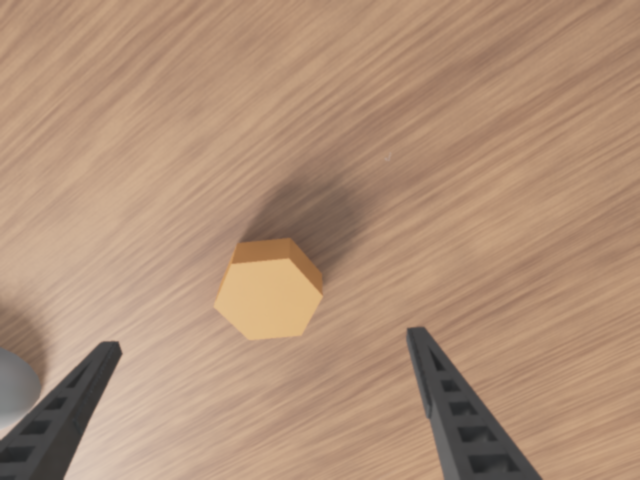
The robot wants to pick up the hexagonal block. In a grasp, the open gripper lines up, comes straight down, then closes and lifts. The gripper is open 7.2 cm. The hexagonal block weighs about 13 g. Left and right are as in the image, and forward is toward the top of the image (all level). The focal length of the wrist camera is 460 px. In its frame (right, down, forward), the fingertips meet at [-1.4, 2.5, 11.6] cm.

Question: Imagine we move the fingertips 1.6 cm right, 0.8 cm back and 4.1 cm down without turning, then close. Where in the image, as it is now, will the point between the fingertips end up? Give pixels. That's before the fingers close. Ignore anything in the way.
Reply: [324, 273]

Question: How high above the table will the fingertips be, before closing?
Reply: 1.8 cm

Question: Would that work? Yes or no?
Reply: No
